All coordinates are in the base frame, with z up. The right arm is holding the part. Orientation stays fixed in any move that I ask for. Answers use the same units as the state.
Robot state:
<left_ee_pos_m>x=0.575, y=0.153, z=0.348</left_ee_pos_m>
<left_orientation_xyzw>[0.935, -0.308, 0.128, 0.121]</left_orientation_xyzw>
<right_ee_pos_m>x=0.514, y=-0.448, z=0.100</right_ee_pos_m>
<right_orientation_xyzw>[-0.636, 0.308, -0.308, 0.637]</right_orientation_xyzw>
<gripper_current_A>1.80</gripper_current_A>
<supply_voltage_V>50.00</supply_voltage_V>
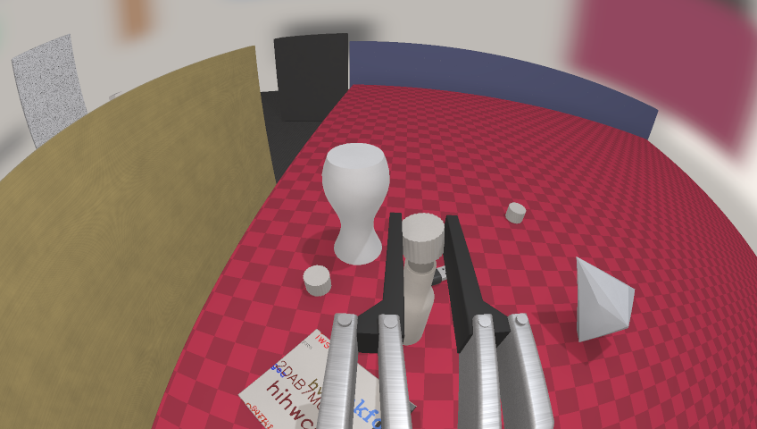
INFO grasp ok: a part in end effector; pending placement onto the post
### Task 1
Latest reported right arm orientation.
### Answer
[-0.636, 0.308, -0.308, 0.637]
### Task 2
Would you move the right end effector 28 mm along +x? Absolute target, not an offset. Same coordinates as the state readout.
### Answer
x=0.542, y=-0.448, z=0.100
